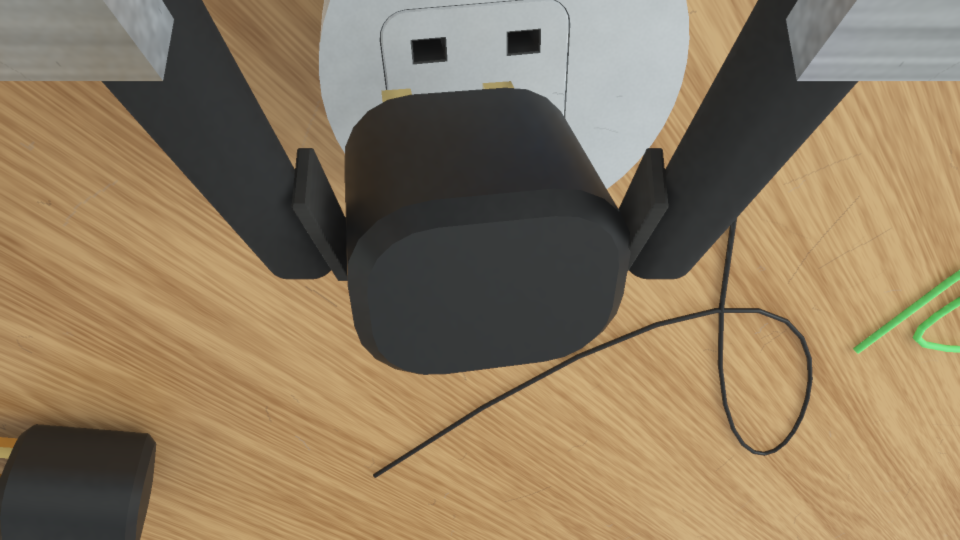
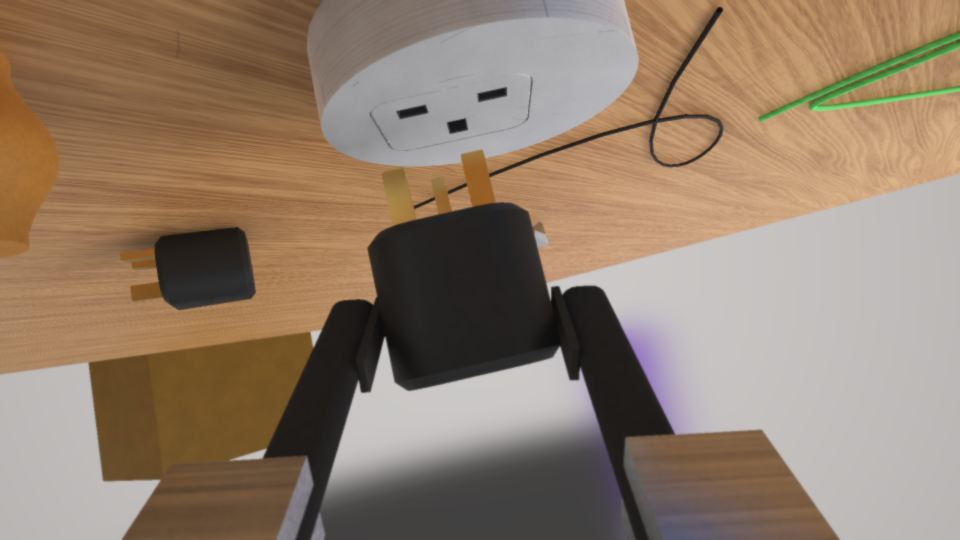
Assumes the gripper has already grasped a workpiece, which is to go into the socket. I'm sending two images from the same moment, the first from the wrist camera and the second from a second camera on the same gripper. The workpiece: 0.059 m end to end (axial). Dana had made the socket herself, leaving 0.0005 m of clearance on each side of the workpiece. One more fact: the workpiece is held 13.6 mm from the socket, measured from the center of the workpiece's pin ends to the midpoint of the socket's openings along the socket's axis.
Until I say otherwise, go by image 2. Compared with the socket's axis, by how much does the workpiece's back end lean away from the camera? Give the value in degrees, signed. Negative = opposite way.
-1
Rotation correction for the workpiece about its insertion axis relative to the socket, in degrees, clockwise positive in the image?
-2
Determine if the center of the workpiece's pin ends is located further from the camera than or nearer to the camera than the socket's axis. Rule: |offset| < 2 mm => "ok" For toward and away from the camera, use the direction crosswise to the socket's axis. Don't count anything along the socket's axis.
further
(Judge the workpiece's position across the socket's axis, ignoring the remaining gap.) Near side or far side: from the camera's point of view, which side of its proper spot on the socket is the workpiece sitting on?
Far side
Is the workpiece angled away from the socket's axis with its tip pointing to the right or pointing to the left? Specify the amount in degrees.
left, 1 deg
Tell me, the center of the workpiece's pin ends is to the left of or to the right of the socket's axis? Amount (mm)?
left, 8.8 mm
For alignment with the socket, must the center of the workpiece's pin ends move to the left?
no
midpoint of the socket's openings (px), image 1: [478, 85]
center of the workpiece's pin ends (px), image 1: [448, 132]
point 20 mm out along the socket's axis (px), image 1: [491, 124]
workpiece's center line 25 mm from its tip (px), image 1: [464, 190]
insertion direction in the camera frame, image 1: [-0.15, -0.63, 0.76]
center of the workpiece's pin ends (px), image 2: [435, 172]
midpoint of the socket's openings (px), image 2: [455, 116]
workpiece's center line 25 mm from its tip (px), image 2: [454, 255]
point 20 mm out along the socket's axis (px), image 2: [469, 183]
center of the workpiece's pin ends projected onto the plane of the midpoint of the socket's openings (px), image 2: [426, 129]
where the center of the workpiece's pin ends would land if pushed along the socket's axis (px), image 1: [442, 105]
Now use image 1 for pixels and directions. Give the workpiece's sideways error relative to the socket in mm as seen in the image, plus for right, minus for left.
-9.7 mm
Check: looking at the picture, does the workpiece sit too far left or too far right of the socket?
Too far left
